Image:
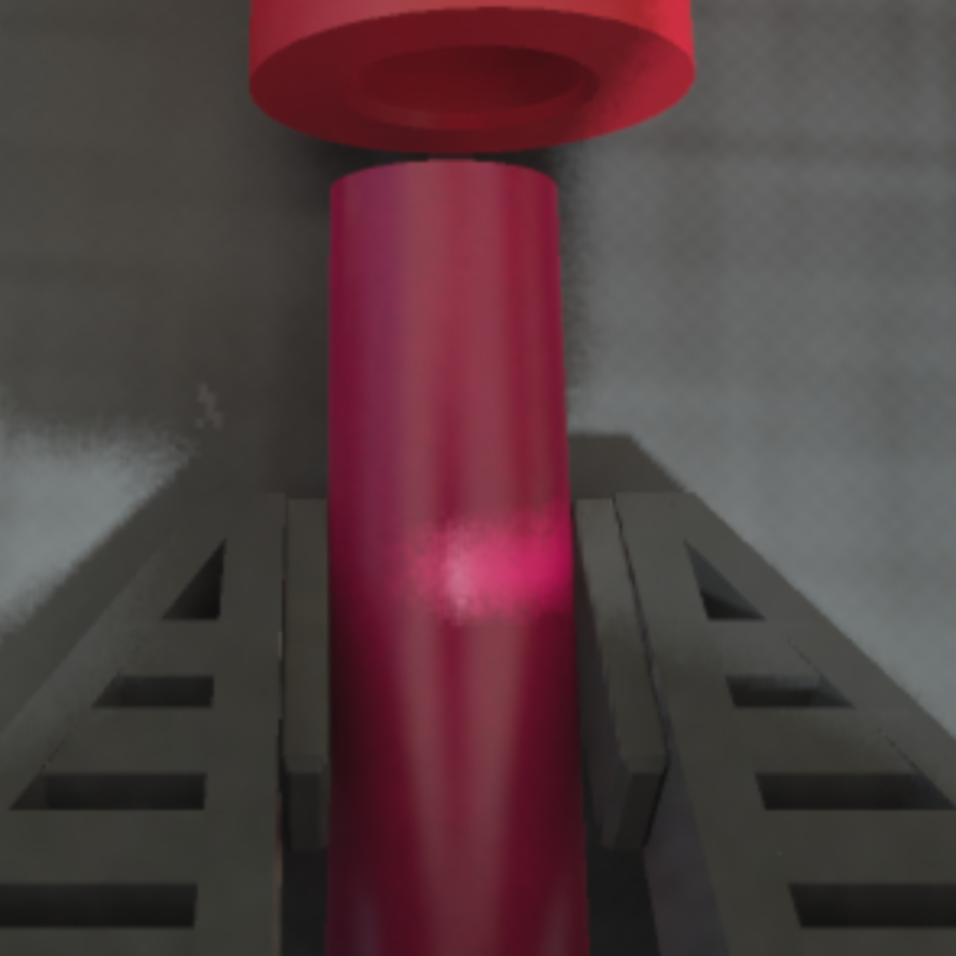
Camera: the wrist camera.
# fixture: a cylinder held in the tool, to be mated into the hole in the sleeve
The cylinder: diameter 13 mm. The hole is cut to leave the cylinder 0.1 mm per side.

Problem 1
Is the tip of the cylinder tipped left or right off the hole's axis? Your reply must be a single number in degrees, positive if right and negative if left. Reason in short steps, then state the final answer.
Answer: Tip at [442, 191]
30 mm back along its center line: [453, 752]
If it were straight, that would be at [455, 752]
The difference has a component of 2.0 px left
At about 19.41 px/mm, that's 2.0 / 19.41 = 0.1 mm
Its tail end leans asin(0.1 / 30) = 0° that way
=> 0
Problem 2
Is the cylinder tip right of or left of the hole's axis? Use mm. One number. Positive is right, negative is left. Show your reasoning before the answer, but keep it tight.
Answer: Tip at [442, 191], hole at [468, 91]
Gap along the axis ≈ 5.5 mm
Pushed straight in, it lands at [440, 101]
Its miss has a component of 28.1 px left
Scale that way ≈ 17.21 px/mm
Offset = 28.1 / 17.21 = 1.6 mm
=> -1.6
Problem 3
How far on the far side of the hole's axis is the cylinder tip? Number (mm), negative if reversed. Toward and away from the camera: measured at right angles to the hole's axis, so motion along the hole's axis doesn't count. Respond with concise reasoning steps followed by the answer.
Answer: Tip at [442, 191], hole at [468, 91]
Gap along the axis ≈ 5.5 mm
Pushed straight in, it lands at [440, 101]
Its miss has a component of 8.8 px away from the camera
Scale that way ≈ 5.51 px/mm
Offset = 8.8 / 5.51 = 1.6 mm
=> 1.6
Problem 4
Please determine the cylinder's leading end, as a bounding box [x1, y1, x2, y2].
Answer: [331, 160, 556, 218]
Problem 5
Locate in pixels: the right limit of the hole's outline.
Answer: [584, 88]
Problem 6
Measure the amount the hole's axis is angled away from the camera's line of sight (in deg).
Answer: 71
